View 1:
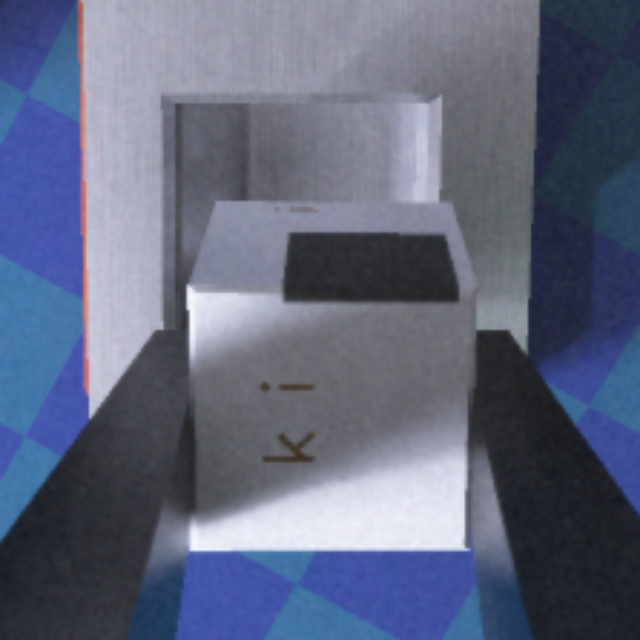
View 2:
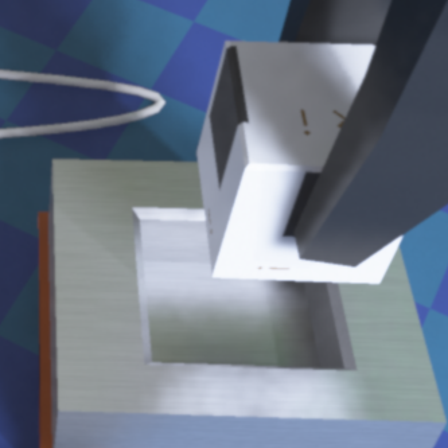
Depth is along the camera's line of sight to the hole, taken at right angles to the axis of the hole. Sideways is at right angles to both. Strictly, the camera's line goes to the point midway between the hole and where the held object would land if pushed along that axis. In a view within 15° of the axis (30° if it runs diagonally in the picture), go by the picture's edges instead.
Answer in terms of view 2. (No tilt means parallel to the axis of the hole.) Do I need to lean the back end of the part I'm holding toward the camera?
No.
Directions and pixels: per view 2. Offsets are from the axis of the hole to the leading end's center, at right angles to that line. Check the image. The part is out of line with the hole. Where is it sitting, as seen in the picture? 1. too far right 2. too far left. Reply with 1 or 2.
1
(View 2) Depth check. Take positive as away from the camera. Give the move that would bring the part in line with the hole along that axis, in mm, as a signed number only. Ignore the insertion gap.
-7
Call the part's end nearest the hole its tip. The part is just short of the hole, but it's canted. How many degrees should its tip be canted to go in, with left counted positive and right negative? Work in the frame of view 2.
-2°
